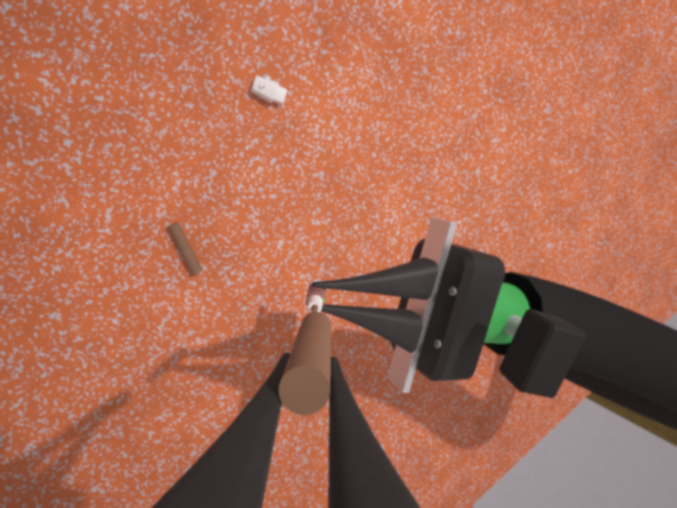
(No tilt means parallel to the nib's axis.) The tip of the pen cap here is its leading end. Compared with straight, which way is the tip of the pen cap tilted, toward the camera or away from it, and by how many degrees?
Away from the camera, 4.9°
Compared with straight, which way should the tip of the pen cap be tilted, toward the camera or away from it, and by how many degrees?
Toward the camera, 4.9°
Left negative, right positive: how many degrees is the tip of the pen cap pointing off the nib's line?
1.6°
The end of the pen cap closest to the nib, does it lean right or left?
It leans right.
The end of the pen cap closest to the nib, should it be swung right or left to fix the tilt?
It should be swung left.
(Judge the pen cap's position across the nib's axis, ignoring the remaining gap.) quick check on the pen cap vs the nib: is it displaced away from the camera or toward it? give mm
toward the camera, 3.7 mm
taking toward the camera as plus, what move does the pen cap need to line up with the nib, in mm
-3.7 mm
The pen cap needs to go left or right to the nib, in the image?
Left
